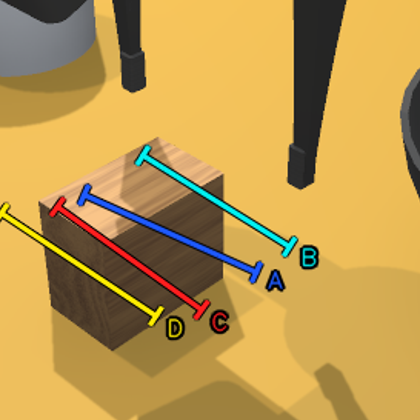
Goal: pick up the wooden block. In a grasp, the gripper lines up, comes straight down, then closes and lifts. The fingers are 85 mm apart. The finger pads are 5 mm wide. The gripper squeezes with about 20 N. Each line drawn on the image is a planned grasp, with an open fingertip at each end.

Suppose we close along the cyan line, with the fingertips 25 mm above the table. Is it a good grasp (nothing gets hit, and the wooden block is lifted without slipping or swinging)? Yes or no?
No
